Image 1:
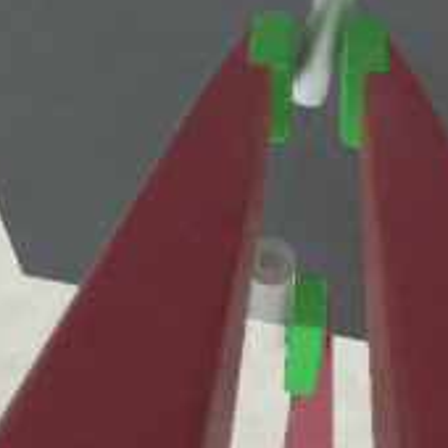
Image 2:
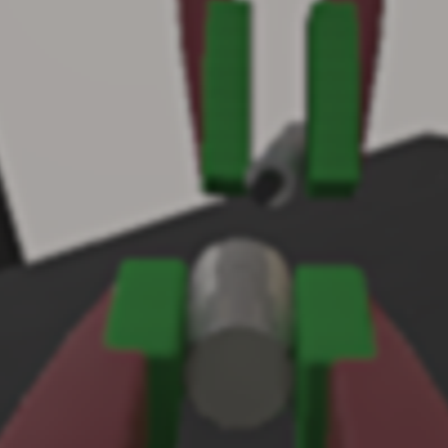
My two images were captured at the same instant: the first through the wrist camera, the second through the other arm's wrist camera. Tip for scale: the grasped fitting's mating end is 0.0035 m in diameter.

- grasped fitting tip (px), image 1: x=296, y=123
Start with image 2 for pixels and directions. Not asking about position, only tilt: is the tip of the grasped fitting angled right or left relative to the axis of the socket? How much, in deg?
8° left
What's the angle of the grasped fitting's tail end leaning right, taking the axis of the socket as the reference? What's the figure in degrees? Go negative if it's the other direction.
8
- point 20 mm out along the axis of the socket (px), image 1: x=276, y=193
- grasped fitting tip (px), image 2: x=262, y=191
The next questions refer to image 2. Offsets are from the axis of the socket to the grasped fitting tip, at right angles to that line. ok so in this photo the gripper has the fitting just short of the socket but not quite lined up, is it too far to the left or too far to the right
too far to the right
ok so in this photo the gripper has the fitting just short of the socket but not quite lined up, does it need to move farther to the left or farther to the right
farther to the left
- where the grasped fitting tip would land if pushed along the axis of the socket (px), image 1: x=282, y=259
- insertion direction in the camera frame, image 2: [-0.07, 0.13, -0.99]
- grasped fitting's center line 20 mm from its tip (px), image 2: x=283, y=164
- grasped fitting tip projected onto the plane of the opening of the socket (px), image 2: x=264, y=293
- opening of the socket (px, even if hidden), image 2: x=241, y=287
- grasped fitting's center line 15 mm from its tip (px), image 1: x=317, y=55
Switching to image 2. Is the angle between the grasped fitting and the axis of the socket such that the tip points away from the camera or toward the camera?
toward
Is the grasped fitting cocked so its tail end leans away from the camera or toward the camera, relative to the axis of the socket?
away
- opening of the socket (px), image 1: x=270, y=260
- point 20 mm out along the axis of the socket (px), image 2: x=242, y=229
